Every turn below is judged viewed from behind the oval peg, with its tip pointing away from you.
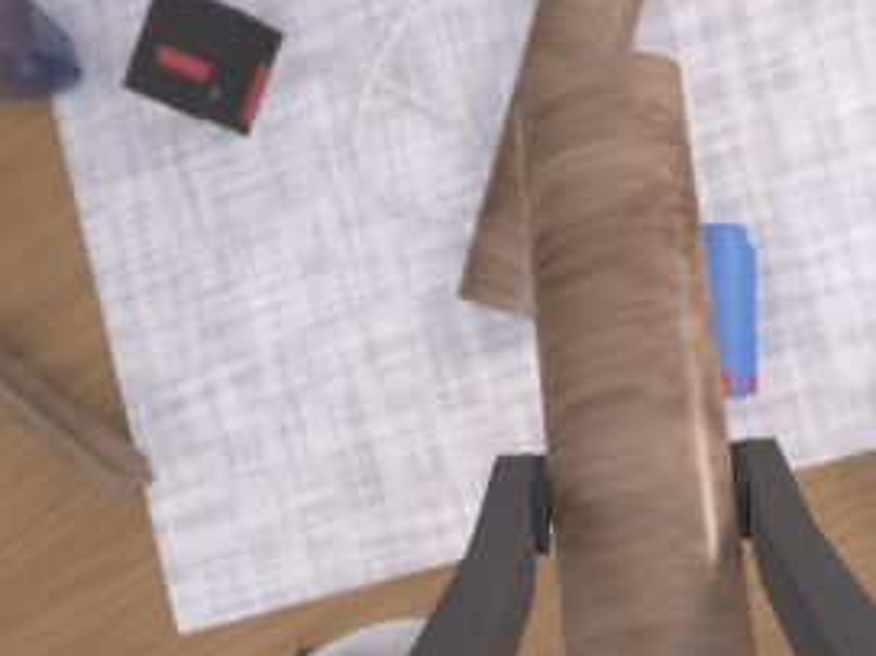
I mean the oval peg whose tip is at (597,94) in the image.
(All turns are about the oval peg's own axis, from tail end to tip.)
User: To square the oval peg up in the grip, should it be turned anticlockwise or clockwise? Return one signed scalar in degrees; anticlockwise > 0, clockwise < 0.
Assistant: -29.7
